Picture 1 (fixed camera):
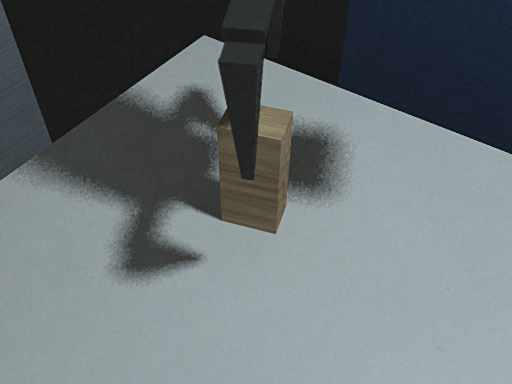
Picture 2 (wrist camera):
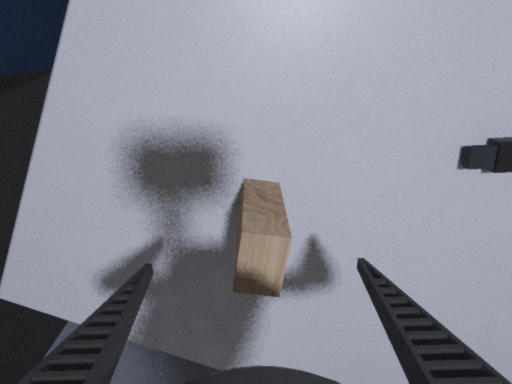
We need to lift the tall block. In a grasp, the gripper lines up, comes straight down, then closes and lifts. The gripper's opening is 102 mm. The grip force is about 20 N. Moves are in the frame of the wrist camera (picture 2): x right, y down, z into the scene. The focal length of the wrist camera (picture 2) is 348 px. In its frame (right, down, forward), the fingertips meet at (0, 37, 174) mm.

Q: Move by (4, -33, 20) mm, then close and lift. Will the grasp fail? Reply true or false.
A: true

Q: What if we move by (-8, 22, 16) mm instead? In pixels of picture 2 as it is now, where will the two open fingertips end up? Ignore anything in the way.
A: (147, 302) and (334, 297)

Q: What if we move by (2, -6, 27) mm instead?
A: (169, 247) and (346, 243)
